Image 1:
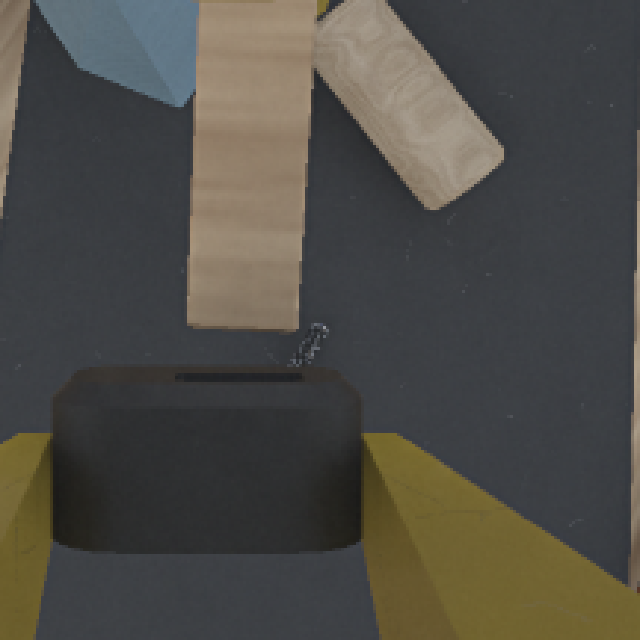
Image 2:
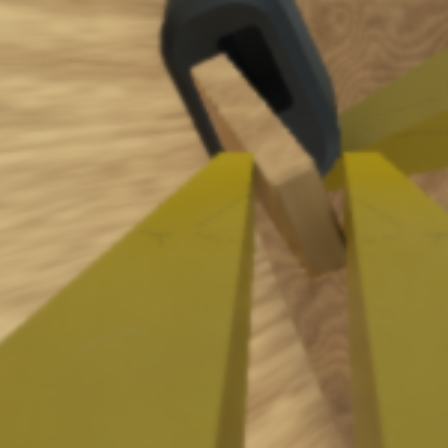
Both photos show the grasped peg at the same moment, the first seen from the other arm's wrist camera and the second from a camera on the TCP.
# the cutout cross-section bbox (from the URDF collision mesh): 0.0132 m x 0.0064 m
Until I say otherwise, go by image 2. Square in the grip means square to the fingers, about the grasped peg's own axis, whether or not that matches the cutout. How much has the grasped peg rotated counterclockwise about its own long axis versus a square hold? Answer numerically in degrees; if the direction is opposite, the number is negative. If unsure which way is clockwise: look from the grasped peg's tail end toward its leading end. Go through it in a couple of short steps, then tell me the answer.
Across its leading end, its midline runs from (209, 106) to (235, 93)
Square in the fingers, that would run from (208, 100) to (236, 98)
So it's rolled about 22° counterclockwise
Answer: 22

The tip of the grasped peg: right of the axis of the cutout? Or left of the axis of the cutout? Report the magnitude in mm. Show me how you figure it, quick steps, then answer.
Leading end at (222, 99), cutout at (255, 73)
Gap along the axis ≈ 5.0 mm
Pushed straight in, it lands at (223, 83)
Its miss has a component of 30.9 px left
Scale that way ≈ 7.47 px/mm
Offset = 30.9 / 7.47 = 4.1 mm
Answer: Left, 4.1 mm

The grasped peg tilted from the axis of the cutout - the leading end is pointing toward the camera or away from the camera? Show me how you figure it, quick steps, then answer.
Leading end at (222, 99)
30 mm back along its center line: (281, 179)
If it were straight, that would be at (213, 223)
The difference has a component of 40.0 px toward the camera
At about 8.53 px/mm, that's 40.0 / 8.53 = 4.7 mm
Its tail end leans asin(4.7 / 30) = 9° that way, so its leading end points away from the camera
Answer: Away

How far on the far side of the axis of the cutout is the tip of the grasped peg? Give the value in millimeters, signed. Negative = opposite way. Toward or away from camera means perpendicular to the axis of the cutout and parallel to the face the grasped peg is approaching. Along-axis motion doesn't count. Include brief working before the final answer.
Image 2: leading end at (222, 99), cutout at (255, 73)
Image 1: leading end at (241, 324), cutout at (239, 377)
Let g be the gap along the axis, d the offset away from image 2's camera, and s the offset to the right in image 2
s ≈ -4.1 mm
In image 2 it looks 3.4 mm out along the axis: 0.41 g + 0.91 d + 0.03 s = 3.4
In image 1 it looks 5.6 mm out along the axis: 0.99 g + 0.06 d - 0.13 s = 5.6
Solving: g = 5.0 mm, d = 1.6 mm
Answer: 1.6

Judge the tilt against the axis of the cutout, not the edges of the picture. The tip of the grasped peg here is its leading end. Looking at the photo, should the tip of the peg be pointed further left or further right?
It should be pointed further right.

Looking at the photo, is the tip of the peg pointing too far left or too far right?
It's pointing too far left.
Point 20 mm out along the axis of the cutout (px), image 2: (254, 144)
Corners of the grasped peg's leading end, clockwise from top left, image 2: (193, 70), (220, 57), (250, 128), (224, 141)
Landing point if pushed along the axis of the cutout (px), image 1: (241, 371)
